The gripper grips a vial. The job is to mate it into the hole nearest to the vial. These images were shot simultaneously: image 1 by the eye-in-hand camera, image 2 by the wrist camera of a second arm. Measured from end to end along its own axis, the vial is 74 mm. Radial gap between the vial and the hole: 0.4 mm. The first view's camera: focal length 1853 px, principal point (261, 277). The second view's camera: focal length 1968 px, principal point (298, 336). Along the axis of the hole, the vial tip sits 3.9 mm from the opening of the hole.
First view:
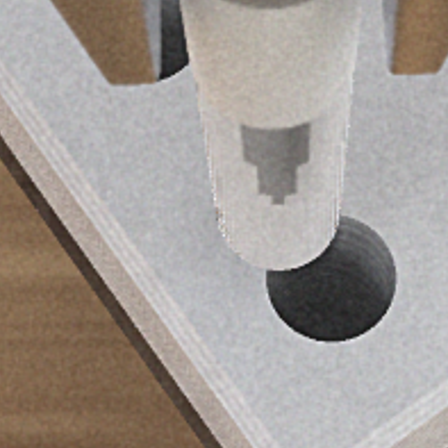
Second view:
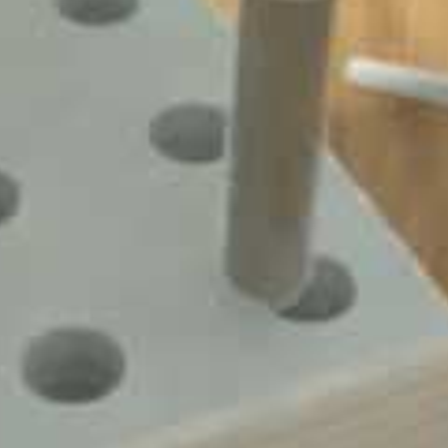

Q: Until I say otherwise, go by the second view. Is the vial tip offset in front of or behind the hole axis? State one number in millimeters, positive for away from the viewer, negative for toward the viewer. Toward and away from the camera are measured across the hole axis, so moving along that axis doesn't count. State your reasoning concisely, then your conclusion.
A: The second view: tip at (263, 280), hole at (307, 286)
The first view: tip at (278, 213), hole at (331, 277)
Let g be the gap along the axis, d the offset away from the second view's camera, and s the offset to the right in the second view
s ≈ -4.3 mm
In the second view it looks 0.1 mm out along the axis: 0.71 g + 0.71 d + 0.01 s = 0.1
In the first view it looks -4.3 mm across the axis (right is positive): 0.99 d + 0.15 s = -4.3
Solving: g = 3.9 mm, d = -3.7 mm
Final answer: -3.7
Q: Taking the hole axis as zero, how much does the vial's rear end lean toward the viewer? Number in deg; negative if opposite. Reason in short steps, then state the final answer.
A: Tip at (263, 280)
30 mm back along its center line: (285, 30)
If it were straight, that would be at (285, 30)
The difference has a component of 0.4 px away from the viewer
At about 7.32 px/mm, that's 0.4 / 7.32 = 0.1 mm
Its rear end leans asin(0.1 / 30) = 0° that way
Final answer: 0
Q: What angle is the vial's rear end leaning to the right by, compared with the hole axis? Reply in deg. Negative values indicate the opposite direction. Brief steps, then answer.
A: Tip at (263, 280)
30 mm back along its center line: (285, 30)
If it were straight, that would be at (285, 30)
The difference has a component of 0.6 px to the left
At about 11.82 px/mm, that's 0.6 / 11.82 = 0.1 mm
Its rear end leans asin(0.1 / 30) = 0° that way
Final answer: 0
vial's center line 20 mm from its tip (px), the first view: (275, 136)
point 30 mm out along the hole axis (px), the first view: (339, 172)
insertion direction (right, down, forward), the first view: [0.02, 0.21, 0.98]
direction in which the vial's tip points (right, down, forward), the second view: [-0.07, 0.69, 0.72]
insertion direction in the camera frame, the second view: [-0.08, 0.68, 0.72]
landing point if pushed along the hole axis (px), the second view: (260, 309)
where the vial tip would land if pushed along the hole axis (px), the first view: (279, 225)
